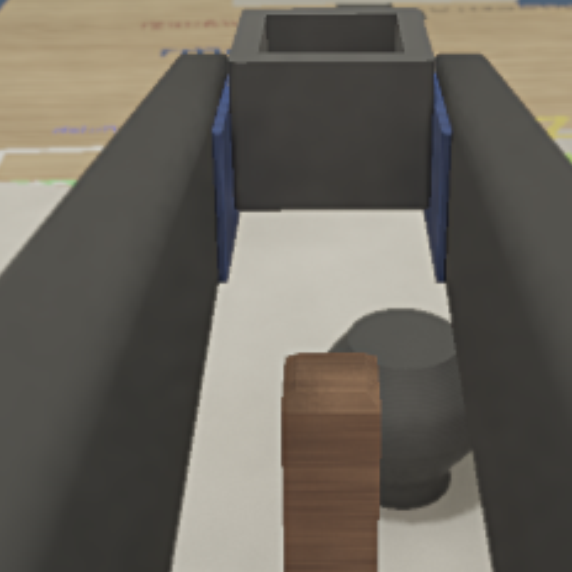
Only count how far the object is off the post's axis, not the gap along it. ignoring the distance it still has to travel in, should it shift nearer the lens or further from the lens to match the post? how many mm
further from the lens, 13.8 mm
